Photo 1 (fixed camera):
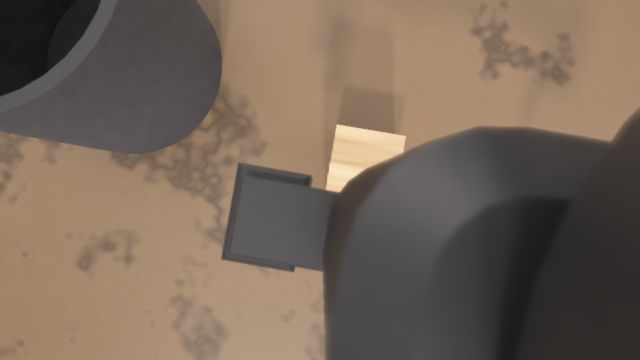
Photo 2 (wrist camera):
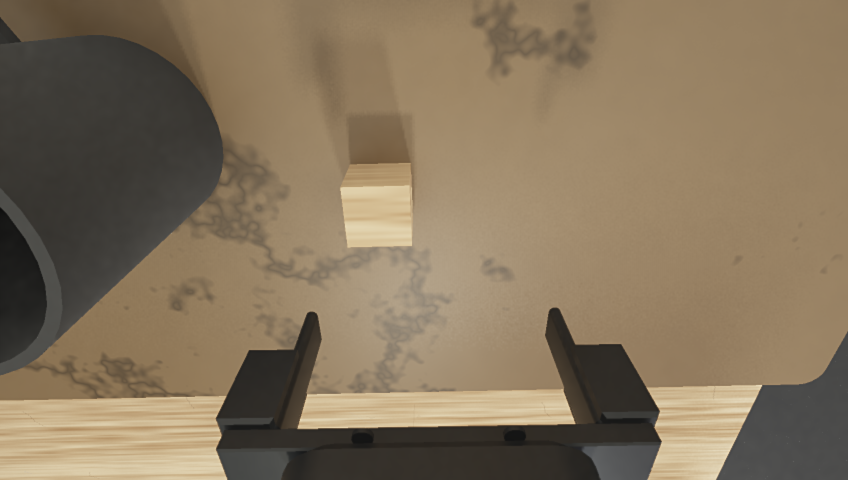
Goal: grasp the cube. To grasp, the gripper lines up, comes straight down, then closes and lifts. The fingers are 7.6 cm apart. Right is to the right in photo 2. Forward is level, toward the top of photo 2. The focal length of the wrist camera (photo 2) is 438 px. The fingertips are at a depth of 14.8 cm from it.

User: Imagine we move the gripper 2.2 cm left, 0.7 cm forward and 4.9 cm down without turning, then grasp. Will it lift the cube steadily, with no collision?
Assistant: Yes.

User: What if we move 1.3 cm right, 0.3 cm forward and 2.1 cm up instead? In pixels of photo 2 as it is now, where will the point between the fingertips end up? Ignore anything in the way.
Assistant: [479, 362]

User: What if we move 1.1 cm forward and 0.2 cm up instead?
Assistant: [433, 300]

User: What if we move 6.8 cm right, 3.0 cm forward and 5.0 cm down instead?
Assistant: [597, 184]

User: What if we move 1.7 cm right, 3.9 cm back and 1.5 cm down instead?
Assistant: [472, 374]

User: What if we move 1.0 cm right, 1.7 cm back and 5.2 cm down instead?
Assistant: [452, 278]

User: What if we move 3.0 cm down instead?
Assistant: [431, 274]

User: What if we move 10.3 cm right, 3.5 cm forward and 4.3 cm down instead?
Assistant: [697, 178]
